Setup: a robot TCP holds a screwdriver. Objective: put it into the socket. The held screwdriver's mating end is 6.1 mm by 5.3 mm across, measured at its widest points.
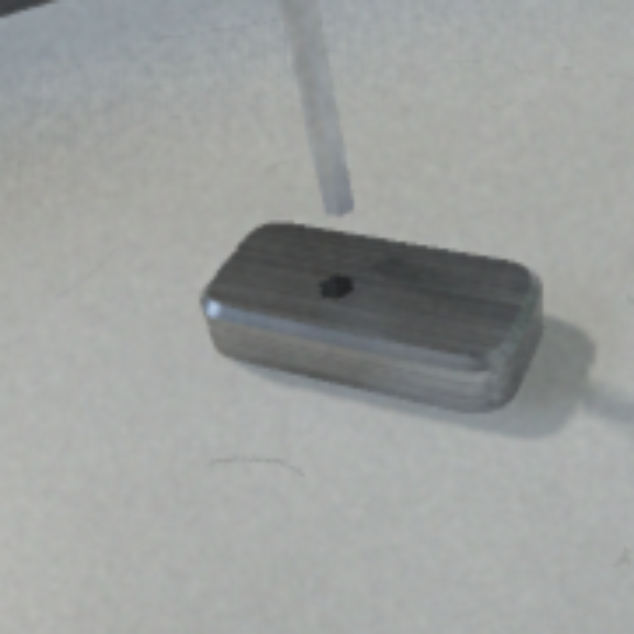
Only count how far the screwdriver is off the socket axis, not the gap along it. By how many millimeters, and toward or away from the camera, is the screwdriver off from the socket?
10.3 mm away from the camera.
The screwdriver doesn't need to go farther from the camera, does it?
No, it doesn't.
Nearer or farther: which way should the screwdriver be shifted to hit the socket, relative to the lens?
Nearer
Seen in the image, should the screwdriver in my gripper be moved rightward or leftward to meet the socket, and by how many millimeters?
Leftward, 3.3 mm
